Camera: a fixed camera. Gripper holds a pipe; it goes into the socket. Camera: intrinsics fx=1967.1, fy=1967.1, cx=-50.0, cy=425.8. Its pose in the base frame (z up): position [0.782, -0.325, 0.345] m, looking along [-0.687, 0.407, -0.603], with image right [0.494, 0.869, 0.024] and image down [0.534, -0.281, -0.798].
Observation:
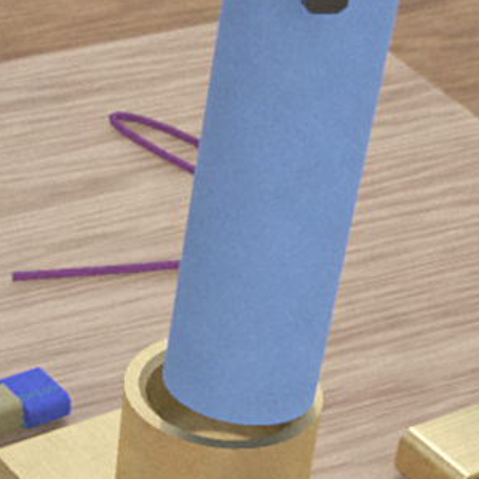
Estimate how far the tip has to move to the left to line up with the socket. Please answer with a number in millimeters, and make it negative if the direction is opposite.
4
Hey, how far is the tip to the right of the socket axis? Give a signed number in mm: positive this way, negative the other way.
4
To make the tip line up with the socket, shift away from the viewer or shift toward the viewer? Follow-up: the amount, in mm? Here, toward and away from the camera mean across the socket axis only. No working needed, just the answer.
2 mm away
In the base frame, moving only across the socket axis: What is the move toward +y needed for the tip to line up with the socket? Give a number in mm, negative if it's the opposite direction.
-1
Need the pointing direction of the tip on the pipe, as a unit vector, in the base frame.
[0.03, -0.08, -1.00]
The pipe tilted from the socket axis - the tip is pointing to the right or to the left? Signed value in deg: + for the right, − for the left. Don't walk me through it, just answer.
-2
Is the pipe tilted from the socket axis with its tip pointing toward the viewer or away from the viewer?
toward
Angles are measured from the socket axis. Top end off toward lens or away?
away
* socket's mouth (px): [223, 388]
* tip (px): [238, 383]
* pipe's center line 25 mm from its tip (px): [254, 295]
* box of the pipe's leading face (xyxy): [162, 343, 315, 424]
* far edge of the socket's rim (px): [229, 345]
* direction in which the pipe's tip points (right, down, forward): [-0.08, 0.84, 0.54]
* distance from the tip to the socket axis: 4 mm
